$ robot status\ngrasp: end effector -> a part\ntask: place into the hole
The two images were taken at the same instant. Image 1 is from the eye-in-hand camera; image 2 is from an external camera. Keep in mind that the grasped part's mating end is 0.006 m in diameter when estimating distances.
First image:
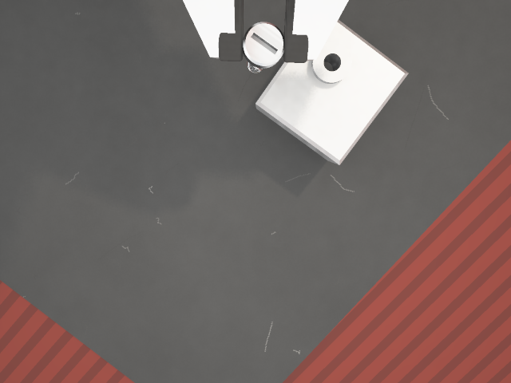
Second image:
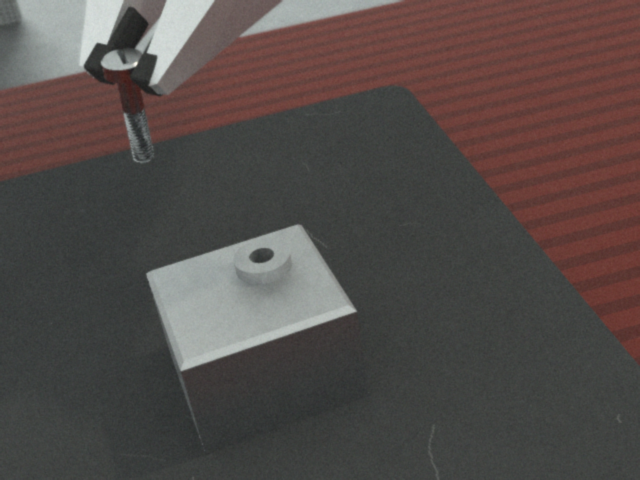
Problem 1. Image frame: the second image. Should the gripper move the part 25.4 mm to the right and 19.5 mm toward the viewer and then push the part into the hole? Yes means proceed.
No. Swing the part's back end 3° to the left and 4° away from the viewer, pivoting on its leading end. Then make that move, and push it straight in.
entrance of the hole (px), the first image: (332, 62)
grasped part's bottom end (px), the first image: (255, 64)
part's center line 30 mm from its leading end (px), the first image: (264, 44)
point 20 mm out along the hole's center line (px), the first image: (342, 52)
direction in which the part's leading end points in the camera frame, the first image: [-0.08, -0.15, 0.99]
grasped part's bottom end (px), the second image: (144, 157)
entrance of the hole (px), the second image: (261, 255)
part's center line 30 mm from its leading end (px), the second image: (123, 61)
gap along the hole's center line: 28.5 mm
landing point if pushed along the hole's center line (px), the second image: (167, 239)
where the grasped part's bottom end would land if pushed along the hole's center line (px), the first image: (256, 76)
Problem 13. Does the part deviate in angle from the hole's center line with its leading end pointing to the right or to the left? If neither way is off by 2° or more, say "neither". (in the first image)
left
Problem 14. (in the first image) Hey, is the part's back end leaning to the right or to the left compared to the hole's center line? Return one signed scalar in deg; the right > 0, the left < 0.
5
